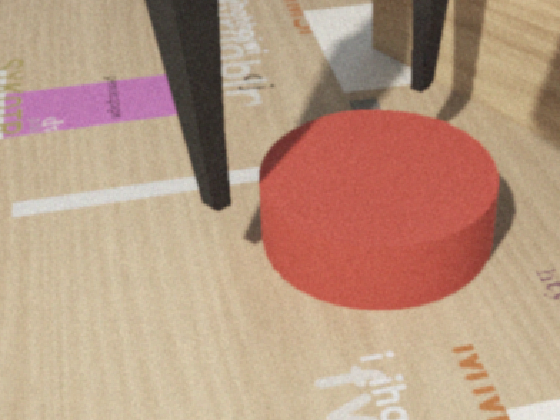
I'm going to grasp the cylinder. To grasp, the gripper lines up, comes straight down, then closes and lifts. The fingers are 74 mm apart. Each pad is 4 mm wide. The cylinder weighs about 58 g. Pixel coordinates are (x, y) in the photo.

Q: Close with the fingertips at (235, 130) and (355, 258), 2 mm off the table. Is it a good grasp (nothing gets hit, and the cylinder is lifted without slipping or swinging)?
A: No.
